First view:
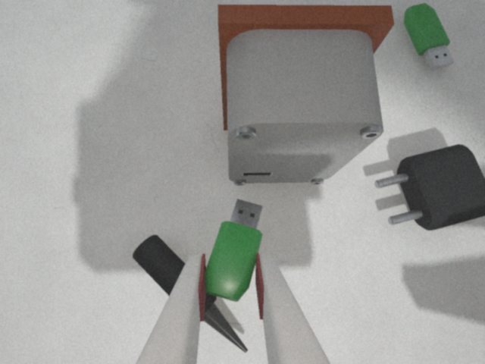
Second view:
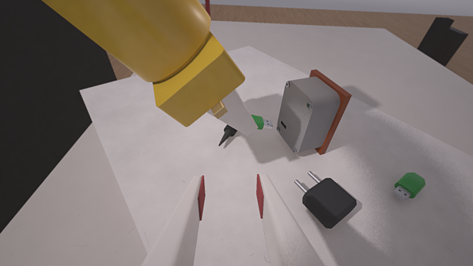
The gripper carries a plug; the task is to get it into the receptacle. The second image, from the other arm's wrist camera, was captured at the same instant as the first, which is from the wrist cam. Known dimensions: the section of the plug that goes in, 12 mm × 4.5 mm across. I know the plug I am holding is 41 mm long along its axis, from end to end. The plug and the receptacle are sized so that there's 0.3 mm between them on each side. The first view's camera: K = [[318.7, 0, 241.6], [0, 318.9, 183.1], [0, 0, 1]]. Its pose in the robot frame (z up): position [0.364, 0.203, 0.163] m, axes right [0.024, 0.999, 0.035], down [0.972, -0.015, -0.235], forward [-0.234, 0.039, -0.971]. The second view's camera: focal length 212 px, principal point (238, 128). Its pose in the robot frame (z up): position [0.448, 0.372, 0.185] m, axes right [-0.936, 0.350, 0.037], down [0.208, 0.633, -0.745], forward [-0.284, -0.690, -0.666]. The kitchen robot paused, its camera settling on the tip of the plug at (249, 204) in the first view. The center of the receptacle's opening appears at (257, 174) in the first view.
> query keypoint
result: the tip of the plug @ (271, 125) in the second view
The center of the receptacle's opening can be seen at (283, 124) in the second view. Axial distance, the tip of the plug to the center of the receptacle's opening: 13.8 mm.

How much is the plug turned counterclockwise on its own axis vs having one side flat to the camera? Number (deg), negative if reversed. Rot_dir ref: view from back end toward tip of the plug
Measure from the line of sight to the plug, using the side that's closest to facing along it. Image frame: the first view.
+1.9
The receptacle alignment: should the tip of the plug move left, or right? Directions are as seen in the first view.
Right
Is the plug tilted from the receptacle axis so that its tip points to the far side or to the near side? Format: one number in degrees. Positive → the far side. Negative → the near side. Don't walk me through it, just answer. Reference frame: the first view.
+16.0
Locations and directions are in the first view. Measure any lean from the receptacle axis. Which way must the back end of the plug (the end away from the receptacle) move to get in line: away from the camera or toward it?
Away from the camera
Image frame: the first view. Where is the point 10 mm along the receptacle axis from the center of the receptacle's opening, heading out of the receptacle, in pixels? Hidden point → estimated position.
(257, 195)
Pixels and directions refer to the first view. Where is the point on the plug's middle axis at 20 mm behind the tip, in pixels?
(237, 246)
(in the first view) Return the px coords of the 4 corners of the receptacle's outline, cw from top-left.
(243, 172), (271, 172), (270, 175), (243, 175)
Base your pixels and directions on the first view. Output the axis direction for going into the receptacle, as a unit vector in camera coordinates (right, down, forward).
[-0.02, -0.97, 0.23]
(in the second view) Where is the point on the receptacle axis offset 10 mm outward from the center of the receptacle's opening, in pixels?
(276, 126)
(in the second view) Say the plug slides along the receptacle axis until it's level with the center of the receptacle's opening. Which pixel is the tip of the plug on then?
(281, 122)
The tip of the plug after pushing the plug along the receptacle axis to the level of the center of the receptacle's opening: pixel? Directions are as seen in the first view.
(248, 174)
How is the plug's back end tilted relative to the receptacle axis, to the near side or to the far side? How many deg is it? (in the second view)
2.4° to the far side
